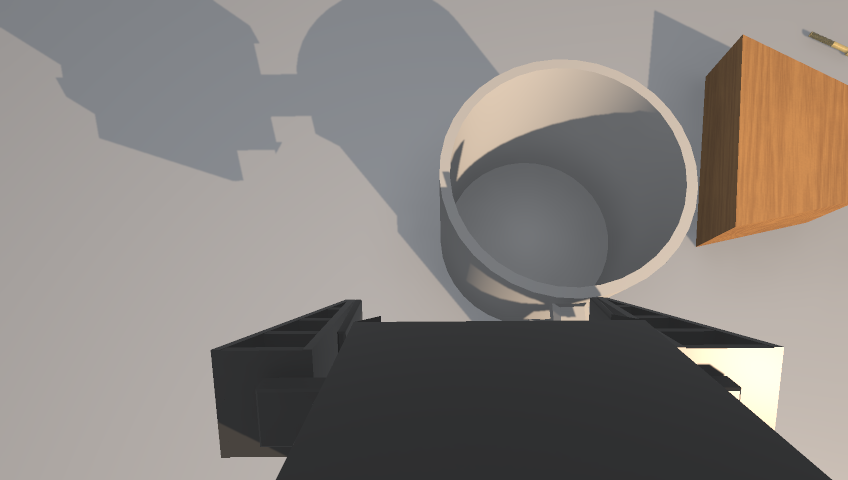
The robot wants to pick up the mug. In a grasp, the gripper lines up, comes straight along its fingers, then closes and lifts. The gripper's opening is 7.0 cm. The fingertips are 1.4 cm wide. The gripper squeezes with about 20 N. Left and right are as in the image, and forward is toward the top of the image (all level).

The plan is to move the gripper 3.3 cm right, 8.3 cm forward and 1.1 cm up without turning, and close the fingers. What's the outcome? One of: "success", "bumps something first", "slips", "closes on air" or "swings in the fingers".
closes on air

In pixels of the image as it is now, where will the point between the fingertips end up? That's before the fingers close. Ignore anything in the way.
(569, 61)

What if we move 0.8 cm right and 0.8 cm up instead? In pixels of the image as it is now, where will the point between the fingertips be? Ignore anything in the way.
(504, 317)

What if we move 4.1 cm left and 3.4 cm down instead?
(360, 329)

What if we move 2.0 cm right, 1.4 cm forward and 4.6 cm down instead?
(516, 296)

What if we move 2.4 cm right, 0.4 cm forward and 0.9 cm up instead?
(559, 304)
